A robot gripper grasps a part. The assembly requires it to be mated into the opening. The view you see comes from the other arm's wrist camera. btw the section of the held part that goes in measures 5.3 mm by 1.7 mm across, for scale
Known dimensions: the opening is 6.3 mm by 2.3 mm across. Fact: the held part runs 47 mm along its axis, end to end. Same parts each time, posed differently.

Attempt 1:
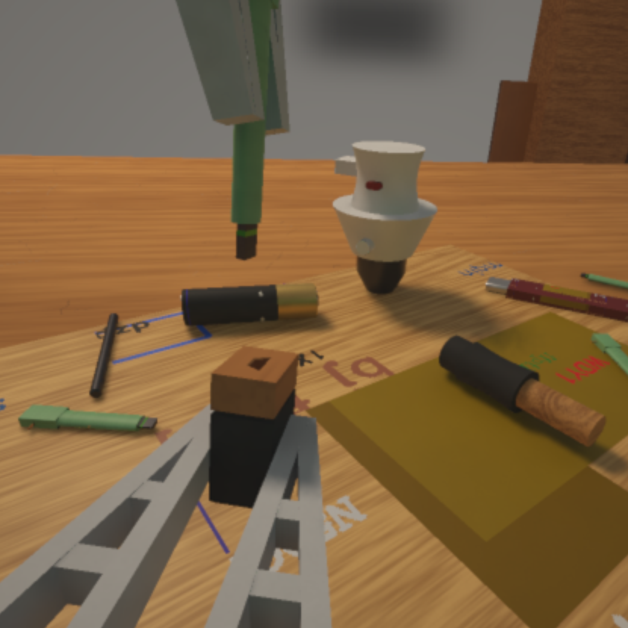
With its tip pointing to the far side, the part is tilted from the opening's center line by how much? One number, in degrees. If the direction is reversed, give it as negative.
0.0
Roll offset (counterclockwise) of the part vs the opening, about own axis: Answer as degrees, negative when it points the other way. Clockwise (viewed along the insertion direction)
0.0
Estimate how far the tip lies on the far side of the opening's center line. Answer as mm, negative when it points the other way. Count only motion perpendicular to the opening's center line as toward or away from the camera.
-4.0
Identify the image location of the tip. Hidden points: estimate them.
[245, 257]
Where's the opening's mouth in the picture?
[258, 362]
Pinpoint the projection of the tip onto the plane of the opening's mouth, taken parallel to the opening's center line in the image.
[240, 370]
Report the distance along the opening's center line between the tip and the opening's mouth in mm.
18.0 mm

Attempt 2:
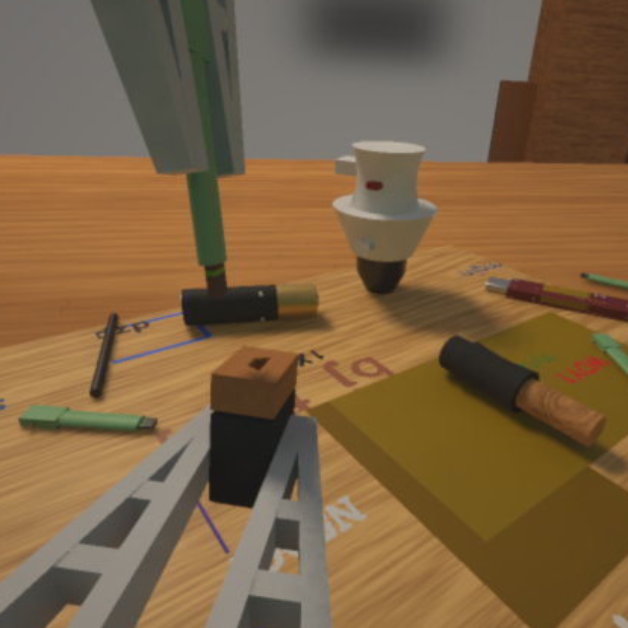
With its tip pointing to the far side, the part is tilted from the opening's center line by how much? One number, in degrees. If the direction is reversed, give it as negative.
-2.3
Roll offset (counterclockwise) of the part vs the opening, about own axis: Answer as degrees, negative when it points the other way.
3.3
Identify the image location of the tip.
[217, 295]
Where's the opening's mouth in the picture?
[258, 362]
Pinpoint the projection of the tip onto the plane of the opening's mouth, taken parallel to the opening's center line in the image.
[215, 361]
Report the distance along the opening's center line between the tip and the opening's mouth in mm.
11.1 mm

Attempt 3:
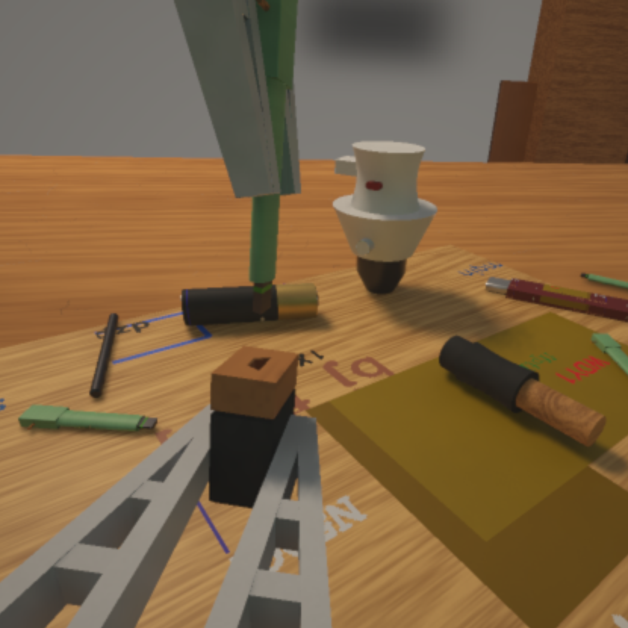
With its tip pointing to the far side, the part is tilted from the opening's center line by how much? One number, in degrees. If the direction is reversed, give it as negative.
0.0
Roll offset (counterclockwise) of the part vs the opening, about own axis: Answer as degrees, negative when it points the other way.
0.0
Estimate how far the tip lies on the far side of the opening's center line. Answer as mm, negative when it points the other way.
0.0
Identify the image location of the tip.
[260, 310]
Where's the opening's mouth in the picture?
[258, 362]
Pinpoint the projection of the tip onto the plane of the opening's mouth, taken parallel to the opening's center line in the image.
[258, 362]
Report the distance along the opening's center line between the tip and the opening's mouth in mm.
9.1 mm

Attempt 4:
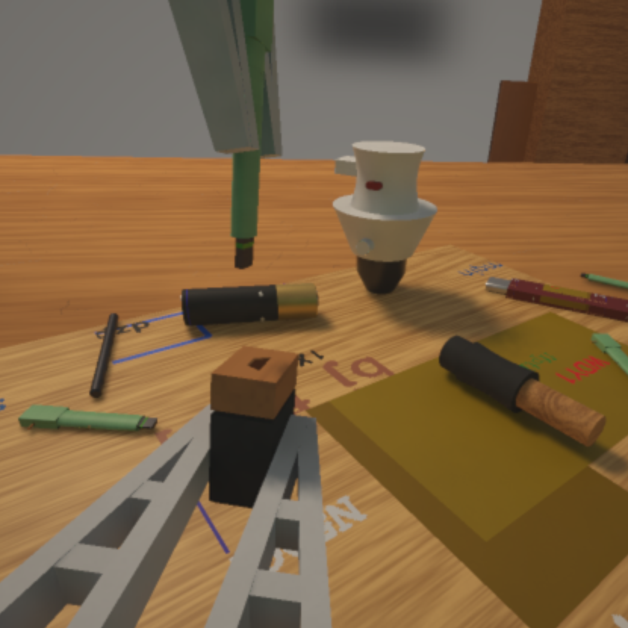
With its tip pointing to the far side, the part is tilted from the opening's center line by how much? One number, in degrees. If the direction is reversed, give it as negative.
0.0
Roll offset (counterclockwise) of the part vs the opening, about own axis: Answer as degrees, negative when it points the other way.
0.0
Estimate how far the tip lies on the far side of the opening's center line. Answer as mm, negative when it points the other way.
6.2
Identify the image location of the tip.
[242, 267]
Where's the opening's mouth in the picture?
[258, 362]
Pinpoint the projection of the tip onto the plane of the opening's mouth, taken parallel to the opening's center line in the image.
[239, 349]
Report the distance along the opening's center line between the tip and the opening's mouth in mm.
14.8 mm

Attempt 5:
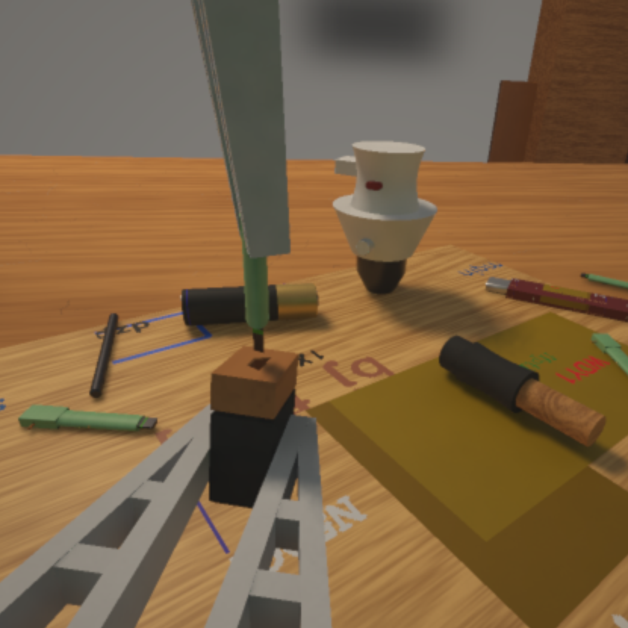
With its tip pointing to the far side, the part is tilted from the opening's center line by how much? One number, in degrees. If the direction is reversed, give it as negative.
11.7
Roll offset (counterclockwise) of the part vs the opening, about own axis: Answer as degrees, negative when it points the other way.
18.0
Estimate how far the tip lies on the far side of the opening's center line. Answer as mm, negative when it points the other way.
-0.3
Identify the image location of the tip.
[258, 345]
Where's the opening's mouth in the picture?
[258, 362]
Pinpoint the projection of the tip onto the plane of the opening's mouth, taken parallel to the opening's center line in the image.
[258, 363]
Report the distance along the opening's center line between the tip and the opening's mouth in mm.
3.1 mm

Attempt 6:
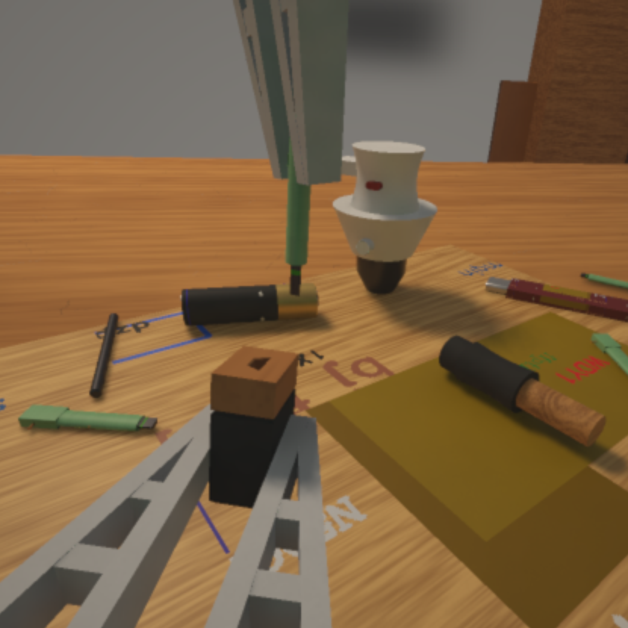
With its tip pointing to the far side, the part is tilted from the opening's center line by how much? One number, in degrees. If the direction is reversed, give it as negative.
0.9
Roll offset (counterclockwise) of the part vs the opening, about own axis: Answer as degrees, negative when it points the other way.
11.8
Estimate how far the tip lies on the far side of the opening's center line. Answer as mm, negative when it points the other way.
2.5
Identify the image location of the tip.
[295, 292]
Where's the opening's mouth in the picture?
[258, 362]
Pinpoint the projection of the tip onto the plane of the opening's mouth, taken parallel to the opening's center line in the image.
[290, 359]
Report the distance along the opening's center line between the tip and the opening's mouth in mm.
11.9 mm

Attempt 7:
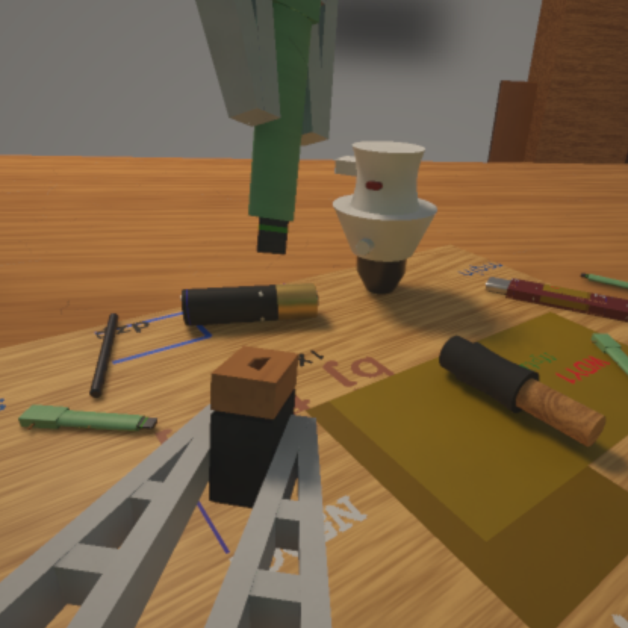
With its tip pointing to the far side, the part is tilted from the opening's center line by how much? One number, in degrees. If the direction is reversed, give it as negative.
-5.2
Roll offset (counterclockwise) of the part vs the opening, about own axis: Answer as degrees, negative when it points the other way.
-40.0
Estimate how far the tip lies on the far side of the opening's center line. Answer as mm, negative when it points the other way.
-1.2
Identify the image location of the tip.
[268, 253]
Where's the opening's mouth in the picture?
[258, 362]
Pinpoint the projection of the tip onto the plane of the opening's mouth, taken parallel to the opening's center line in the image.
[262, 365]
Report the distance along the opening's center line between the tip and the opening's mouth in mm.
18.6 mm
